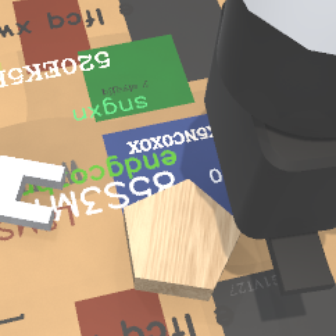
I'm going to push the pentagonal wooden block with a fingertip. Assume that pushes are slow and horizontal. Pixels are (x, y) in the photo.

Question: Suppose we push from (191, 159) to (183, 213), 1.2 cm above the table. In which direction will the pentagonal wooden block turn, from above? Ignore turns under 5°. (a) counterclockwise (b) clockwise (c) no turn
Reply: c
